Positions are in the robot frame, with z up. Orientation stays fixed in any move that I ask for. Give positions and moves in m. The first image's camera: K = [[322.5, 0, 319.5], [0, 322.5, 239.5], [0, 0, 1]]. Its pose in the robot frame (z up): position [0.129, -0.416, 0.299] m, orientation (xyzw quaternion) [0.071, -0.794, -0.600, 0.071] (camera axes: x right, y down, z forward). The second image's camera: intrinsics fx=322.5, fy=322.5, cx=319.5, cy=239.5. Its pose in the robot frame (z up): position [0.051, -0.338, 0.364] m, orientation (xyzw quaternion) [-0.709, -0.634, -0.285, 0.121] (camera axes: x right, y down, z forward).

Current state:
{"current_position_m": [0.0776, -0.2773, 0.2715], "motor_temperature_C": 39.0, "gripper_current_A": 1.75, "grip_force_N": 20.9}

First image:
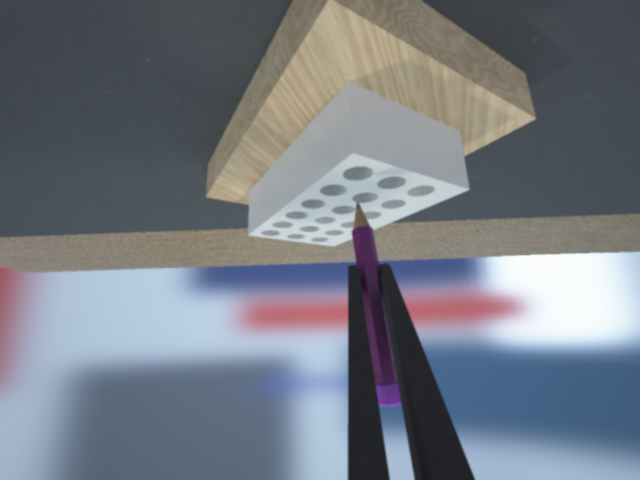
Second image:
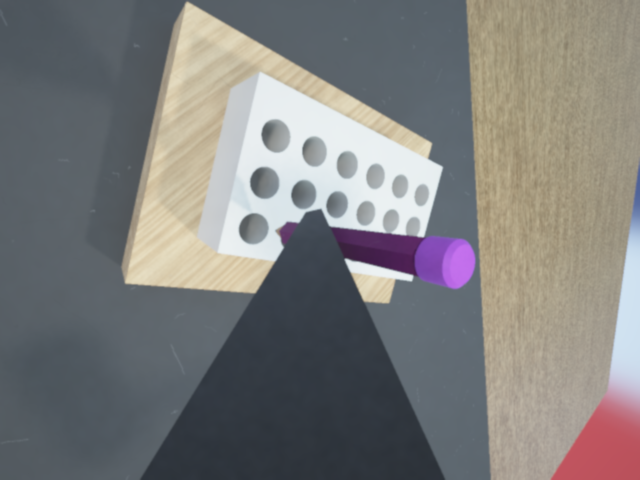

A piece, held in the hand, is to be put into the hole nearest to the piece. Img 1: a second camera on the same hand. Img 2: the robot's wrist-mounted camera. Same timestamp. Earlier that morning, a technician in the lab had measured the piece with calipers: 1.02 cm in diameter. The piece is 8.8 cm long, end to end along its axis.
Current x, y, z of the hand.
[0.0776, -0.2773, 0.2715]
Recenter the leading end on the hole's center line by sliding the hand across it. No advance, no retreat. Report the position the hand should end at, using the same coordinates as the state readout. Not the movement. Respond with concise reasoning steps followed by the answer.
Now at [0.0776, -0.2773, 0.2715]
Move by [0.0006, -0.0047, 0.0000]
x: 0.0776 + 0.0006 = 0.0782
y: -0.2773 - 0.0047 = -0.2820
z: 0.2715 + 0.0000 = 0.2715
So: [0.0782, -0.2820, 0.2715]
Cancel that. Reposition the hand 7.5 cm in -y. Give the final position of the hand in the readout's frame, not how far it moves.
[0.0776, -0.3523, 0.2715]
